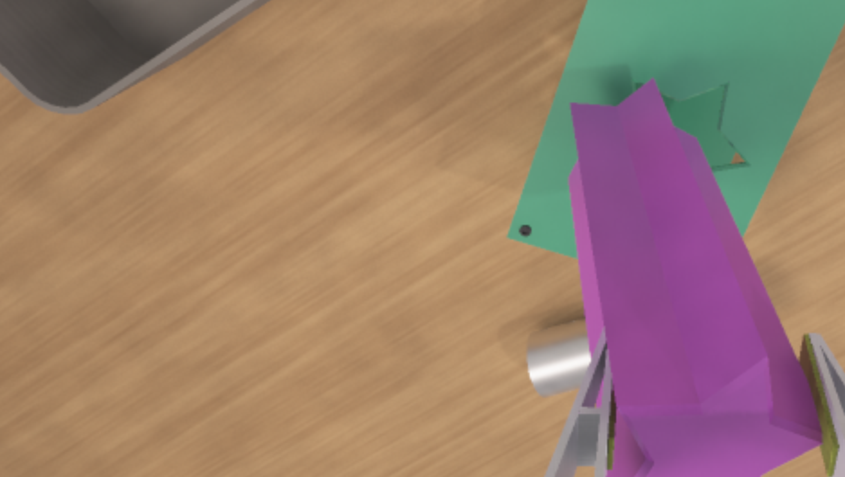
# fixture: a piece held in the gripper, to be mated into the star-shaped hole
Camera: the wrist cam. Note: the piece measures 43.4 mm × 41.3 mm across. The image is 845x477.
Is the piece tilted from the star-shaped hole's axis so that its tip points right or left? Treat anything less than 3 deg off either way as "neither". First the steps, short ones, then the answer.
Tip at [626, 137]
50 mm back along its center line: [652, 227]
If it were straight, that would be at [618, 220]
The difference has a component of 34.0 px right
At about 3.85 px/mm, that's 34.0 / 3.85 = 8.8 mm
Its rear end leans asin(8.8 / 50) = 10° that way, so its tip points left
Answer: Left
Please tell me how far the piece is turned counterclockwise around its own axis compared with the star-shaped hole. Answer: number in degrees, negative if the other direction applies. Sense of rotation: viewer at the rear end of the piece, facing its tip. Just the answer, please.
16
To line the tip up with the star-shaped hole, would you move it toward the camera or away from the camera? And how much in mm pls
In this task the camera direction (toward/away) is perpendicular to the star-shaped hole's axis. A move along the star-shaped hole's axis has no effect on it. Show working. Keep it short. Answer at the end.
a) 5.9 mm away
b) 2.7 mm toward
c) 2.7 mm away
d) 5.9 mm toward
Tip at [626, 137], star-shaped hole at [677, 141]
Gap along the axis ≈ 11.1 mm
Pushed straight in, it lands at [628, 123]
Its miss has a component of 16.0 px toward the camera
Scale that way ≈ 2.7 px/mm
Offset = 16.0 / 2.7 = 5.9 mm
Answer: a
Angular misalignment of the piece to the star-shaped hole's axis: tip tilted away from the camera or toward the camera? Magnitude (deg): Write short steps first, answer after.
If it were straight, the piece would be seen about 25° from end-on
It's seen about 29° from end-on
Its rear end leans 29 - 25 = 4° away from the camera, so its tip points toward the camera
Answer: Toward, 4 deg
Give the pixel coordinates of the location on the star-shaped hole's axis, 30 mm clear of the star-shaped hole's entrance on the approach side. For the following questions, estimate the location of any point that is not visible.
[679, 184]
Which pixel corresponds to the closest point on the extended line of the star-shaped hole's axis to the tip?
[677, 155]
